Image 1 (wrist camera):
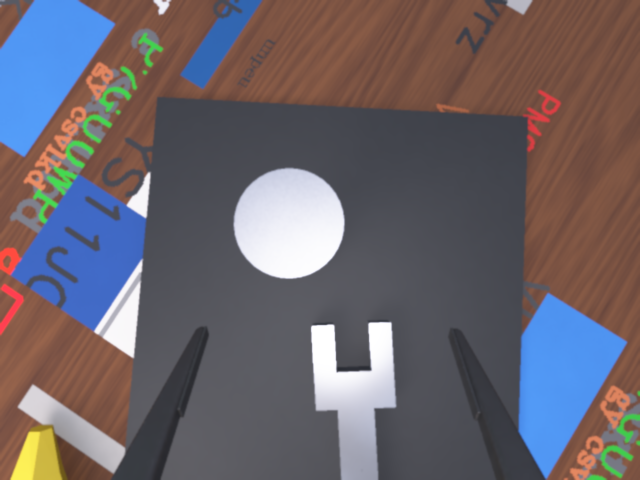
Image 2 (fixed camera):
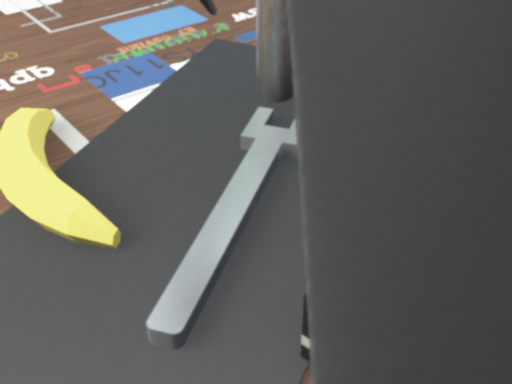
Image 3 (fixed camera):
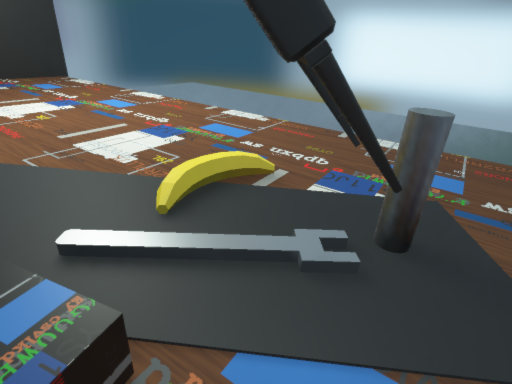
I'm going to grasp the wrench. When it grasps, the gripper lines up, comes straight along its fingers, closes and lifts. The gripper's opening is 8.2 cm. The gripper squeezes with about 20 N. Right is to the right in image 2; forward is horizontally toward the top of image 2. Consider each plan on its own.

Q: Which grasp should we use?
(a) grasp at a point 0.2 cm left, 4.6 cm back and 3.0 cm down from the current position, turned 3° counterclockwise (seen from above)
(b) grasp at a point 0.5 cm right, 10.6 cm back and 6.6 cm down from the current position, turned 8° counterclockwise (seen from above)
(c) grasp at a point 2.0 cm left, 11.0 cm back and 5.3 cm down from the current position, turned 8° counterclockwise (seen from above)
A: (b)

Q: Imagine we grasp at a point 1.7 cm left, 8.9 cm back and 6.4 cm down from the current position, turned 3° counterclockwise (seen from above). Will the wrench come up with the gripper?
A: Yes

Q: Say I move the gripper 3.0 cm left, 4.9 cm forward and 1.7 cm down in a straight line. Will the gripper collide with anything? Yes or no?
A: Yes

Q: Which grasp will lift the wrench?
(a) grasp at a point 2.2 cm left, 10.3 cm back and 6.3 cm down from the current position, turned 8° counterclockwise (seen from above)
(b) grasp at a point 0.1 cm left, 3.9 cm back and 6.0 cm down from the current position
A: (a)

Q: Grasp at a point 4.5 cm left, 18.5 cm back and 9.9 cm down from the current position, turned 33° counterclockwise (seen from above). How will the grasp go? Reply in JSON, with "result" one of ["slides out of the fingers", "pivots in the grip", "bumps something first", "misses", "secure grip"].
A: {"result": "bumps something first"}

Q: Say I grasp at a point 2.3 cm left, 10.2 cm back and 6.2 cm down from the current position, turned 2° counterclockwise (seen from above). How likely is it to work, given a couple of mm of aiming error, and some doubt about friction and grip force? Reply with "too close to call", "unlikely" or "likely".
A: too close to call
